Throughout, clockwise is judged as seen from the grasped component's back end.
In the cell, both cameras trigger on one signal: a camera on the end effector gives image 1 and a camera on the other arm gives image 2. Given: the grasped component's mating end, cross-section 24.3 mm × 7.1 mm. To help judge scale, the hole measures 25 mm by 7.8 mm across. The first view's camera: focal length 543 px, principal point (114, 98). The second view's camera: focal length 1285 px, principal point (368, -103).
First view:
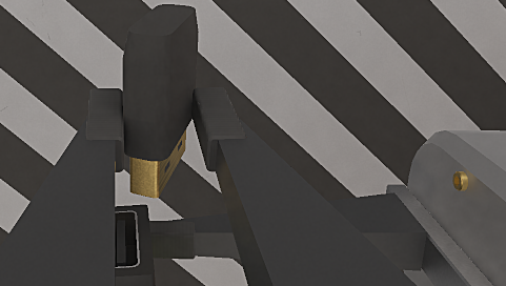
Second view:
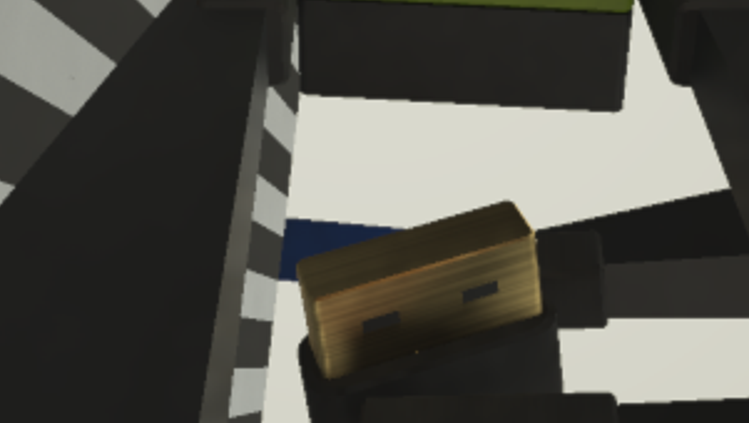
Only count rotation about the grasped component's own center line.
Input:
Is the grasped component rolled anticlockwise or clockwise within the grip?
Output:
Clockwise

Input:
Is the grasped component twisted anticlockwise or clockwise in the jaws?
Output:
Clockwise

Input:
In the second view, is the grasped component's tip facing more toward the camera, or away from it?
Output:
Toward
